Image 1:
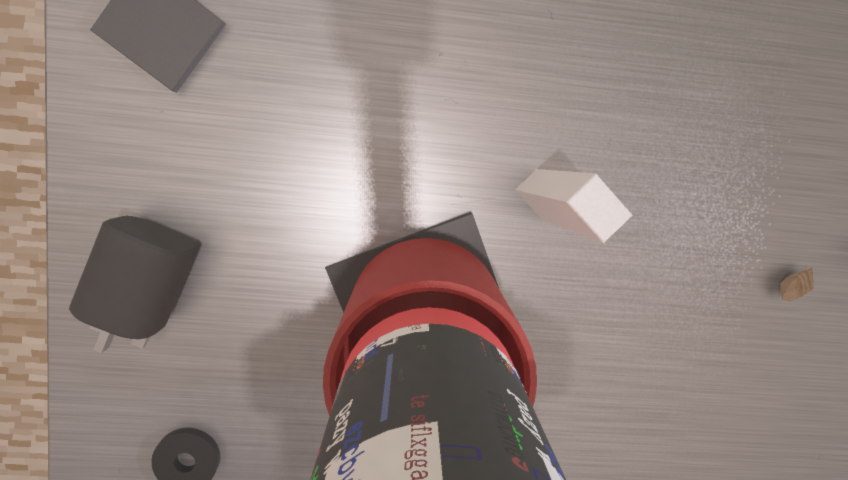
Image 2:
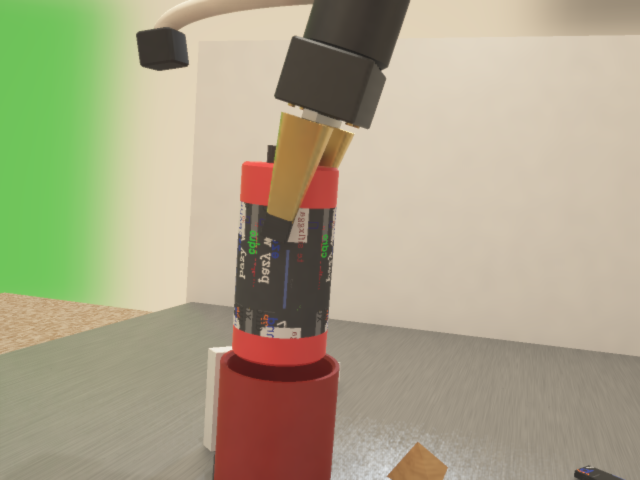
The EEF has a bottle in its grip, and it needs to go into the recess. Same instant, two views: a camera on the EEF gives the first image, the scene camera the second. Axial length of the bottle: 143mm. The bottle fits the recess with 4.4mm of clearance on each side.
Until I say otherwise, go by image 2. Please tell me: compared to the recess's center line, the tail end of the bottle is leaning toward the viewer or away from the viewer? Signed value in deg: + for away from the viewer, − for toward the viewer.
+0.3

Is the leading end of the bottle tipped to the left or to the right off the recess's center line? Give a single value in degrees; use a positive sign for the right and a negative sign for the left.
+0.1

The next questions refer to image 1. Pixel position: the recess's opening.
(430, 384)

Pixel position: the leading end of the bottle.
(428, 389)

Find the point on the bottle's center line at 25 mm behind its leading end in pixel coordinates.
(431, 423)

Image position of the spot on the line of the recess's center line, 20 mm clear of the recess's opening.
(431, 409)

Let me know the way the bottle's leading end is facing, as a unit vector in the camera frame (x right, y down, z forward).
[-0.02, -0.17, 0.98]

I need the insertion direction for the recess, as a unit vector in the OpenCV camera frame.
[-0.02, -0.18, 0.98]

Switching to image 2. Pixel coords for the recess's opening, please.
(280, 361)

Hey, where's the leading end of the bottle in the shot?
(278, 351)

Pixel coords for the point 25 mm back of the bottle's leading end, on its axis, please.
(281, 317)

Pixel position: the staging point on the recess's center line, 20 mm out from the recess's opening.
(282, 334)

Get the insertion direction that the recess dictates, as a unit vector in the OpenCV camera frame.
[-0.07, 0.99, 0.14]

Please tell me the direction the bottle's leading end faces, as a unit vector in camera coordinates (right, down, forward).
[-0.07, 0.99, 0.13]

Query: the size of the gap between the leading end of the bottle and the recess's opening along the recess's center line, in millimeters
7.2

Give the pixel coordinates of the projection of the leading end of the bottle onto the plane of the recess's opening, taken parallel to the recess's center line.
(278, 361)

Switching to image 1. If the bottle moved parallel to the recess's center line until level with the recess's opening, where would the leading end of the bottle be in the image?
(428, 381)

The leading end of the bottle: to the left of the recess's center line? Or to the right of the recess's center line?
left

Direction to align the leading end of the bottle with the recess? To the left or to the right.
right
